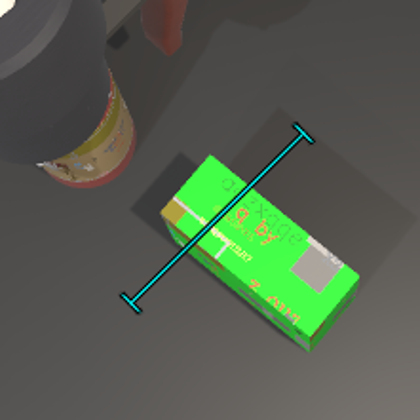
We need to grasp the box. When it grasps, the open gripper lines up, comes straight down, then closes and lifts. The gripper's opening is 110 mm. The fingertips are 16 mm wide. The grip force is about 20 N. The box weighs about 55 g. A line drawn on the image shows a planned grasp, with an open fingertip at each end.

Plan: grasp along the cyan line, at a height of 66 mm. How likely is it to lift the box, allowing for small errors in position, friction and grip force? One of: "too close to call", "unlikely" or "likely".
likely
